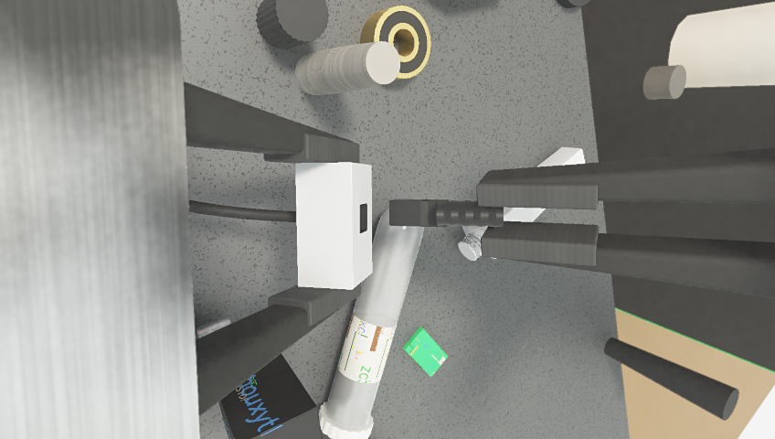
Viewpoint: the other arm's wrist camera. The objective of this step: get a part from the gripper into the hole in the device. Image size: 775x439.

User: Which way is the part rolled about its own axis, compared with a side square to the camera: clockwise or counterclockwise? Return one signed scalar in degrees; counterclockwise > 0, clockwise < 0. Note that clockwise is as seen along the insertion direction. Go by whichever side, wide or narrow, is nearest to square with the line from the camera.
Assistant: 4.4
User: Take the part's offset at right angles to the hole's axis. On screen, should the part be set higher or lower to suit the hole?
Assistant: lower
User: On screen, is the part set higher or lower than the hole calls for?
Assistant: higher
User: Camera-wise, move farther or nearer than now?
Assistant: Nearer
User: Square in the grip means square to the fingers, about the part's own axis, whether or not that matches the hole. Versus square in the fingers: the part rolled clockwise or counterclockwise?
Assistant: Clockwise
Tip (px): (391, 212)
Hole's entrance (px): (363, 218)
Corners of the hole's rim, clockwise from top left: (359, 205), (367, 203), (367, 230), (359, 233)
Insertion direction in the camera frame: [-0.98, -0.02, 0.22]
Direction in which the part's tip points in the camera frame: [-0.98, -0.02, 0.21]
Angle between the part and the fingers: 16.3°
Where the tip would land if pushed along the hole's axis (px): (370, 211)
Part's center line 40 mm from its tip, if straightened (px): (498, 213)
